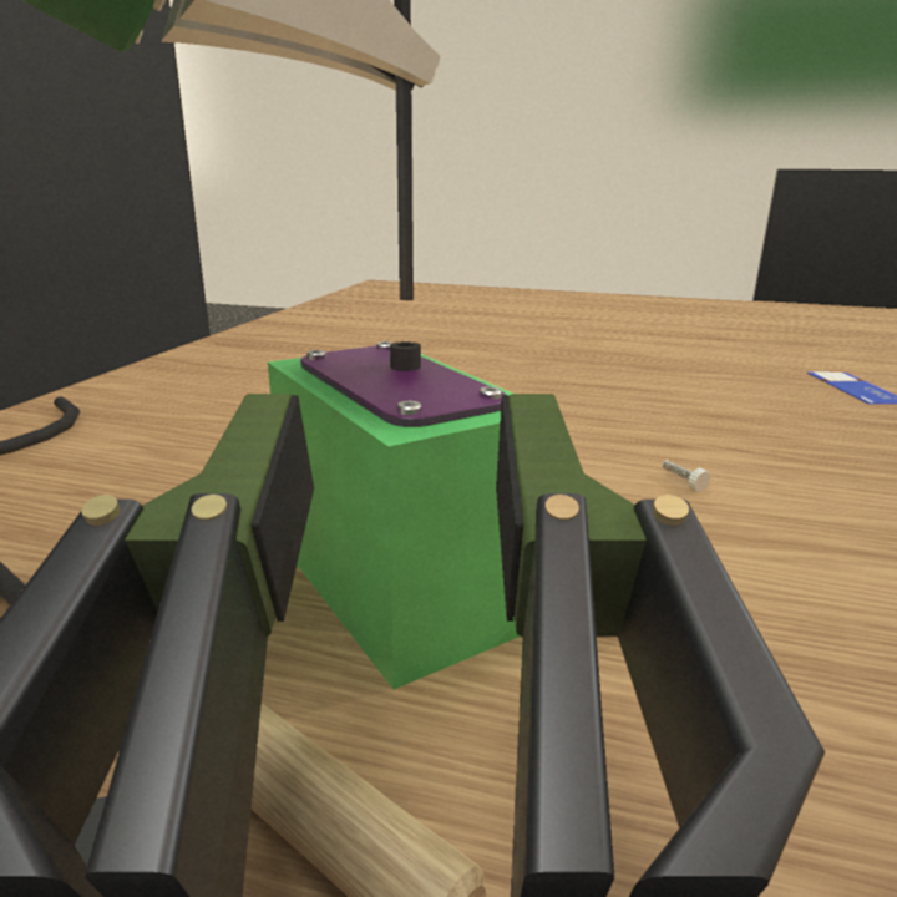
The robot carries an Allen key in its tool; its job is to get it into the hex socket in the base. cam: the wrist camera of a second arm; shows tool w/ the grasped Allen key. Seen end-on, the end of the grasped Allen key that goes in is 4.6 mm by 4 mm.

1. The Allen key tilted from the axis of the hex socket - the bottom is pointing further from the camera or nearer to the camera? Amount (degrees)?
further, 2 degrees
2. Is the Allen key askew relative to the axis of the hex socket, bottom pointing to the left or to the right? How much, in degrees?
0 degrees
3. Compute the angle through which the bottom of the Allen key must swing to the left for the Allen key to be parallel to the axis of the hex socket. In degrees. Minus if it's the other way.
0
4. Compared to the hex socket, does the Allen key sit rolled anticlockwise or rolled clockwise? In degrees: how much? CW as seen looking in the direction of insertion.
Unclear from this view: probably between 27 degrees clockwise and 8 degrees anticlockwise. A closer look or another angle would help.
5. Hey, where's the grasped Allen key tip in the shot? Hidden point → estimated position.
x=406, y=299
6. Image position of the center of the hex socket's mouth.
x=405, y=345
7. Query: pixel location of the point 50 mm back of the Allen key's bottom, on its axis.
x=403, y=99
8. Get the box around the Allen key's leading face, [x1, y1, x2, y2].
[399, 298, 414, 301]
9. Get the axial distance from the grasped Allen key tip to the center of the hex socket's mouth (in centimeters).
1.30 cm
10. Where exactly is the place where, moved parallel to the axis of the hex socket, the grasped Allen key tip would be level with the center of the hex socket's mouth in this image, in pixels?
x=407, y=345
